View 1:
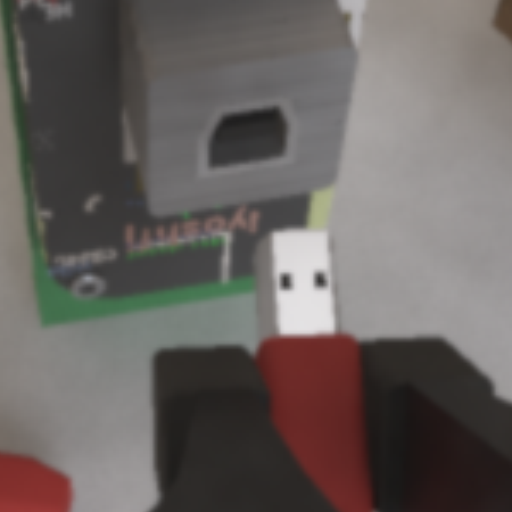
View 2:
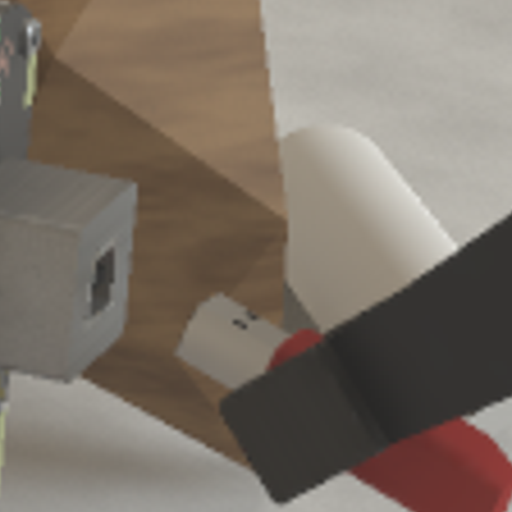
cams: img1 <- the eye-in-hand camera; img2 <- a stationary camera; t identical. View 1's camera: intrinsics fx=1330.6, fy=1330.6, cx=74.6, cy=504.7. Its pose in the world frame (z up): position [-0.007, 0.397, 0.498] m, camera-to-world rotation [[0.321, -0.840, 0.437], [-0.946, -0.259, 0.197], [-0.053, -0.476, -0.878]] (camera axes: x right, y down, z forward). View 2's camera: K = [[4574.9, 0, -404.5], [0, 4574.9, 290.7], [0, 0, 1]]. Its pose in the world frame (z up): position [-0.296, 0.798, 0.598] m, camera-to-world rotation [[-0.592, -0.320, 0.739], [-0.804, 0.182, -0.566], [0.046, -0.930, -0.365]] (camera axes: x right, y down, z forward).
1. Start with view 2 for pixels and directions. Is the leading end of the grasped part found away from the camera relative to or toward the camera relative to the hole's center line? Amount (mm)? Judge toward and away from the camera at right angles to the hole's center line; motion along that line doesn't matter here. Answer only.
4 mm away
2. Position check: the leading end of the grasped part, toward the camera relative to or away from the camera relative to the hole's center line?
Away
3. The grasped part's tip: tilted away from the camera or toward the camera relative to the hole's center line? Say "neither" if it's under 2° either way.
neither
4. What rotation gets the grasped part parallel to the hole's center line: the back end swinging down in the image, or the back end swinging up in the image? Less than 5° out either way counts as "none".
Up
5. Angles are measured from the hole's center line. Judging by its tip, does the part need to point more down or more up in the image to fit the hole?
down
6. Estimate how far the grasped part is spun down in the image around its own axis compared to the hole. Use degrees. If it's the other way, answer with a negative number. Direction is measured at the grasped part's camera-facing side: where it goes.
0
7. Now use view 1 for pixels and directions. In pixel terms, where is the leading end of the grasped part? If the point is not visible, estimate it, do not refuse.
(294, 242)
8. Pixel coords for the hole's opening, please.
(248, 137)
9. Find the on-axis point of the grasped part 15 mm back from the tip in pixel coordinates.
(304, 378)
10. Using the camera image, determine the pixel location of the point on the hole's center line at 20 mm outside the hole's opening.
(292, 282)
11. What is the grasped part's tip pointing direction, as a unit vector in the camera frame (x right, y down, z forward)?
[-0.04, -0.98, 0.20]
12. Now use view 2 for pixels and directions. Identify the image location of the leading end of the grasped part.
(197, 321)
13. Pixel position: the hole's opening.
(102, 282)
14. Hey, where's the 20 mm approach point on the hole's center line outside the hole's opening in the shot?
(253, 313)
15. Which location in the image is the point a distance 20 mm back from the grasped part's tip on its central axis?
(331, 401)
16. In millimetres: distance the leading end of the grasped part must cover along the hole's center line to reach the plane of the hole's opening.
12 mm
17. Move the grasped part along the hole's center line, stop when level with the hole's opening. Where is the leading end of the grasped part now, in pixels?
(106, 302)
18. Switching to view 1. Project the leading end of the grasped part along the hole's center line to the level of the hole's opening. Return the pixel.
(267, 156)
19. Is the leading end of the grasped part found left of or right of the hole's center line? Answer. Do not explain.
Right
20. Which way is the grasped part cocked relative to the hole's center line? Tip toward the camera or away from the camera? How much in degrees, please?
14° toward
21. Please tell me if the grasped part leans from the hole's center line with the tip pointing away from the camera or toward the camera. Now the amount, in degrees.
14° toward
